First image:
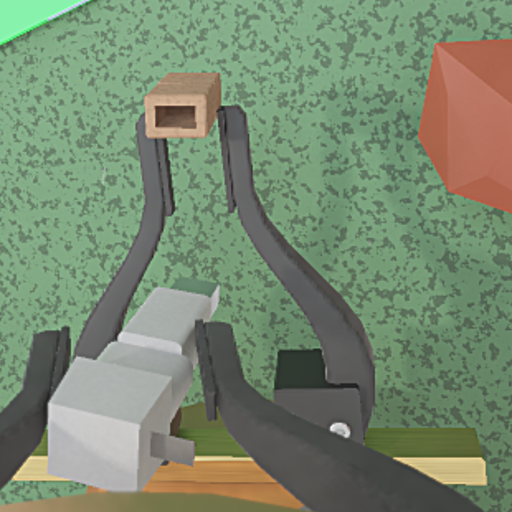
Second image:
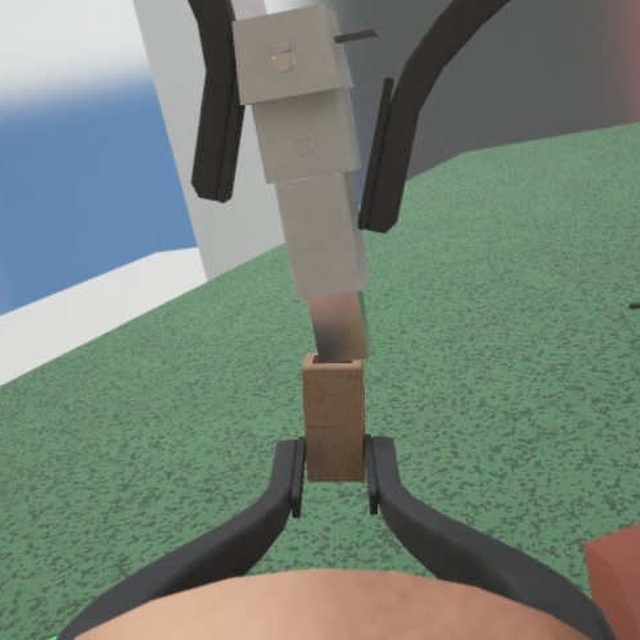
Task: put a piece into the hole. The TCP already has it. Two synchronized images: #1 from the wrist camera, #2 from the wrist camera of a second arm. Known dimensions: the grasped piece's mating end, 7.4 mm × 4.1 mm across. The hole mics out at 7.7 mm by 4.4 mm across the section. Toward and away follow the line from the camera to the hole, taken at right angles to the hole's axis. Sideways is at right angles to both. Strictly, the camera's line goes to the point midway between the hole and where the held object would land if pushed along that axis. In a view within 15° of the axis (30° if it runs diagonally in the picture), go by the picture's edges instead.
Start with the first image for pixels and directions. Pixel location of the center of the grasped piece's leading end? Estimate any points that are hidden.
(199, 290)
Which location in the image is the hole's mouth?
(175, 116)
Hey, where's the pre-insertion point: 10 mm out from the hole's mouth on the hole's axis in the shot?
(165, 129)
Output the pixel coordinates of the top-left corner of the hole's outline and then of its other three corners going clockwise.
(154, 105), (195, 105), (196, 128), (155, 128)
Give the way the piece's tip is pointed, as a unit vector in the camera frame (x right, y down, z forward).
[0.32, -0.19, 0.93]
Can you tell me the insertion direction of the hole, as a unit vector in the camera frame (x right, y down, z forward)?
[0.20, -0.19, 0.96]
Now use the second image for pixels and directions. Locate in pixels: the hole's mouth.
(332, 359)
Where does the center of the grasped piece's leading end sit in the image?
(346, 356)
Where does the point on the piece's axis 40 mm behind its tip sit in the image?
(298, 88)
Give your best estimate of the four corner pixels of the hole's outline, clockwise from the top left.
(314, 355), (353, 355), (351, 363), (311, 363)
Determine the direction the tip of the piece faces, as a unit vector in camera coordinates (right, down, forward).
[0.17, 0.97, 0.19]
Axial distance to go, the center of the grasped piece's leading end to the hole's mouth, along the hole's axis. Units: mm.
11.4 mm
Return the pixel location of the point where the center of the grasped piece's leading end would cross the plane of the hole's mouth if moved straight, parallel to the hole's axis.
(348, 426)
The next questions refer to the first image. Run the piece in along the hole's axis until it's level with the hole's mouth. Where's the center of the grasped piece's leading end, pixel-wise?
(207, 265)
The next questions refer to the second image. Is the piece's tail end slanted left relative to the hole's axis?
Yes
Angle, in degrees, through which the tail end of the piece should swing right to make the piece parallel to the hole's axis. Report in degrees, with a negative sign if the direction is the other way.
8
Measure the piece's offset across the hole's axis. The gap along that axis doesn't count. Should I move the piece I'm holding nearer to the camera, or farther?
I should move it farther.
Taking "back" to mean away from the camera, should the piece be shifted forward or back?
back
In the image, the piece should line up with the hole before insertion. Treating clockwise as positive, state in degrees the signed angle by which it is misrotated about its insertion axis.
+5°
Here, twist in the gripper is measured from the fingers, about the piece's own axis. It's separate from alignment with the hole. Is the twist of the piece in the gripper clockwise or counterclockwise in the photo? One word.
clockwise
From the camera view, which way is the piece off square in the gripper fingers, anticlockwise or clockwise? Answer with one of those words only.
clockwise
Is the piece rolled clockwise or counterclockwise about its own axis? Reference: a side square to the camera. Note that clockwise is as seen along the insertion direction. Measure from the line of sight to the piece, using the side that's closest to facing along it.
Clockwise
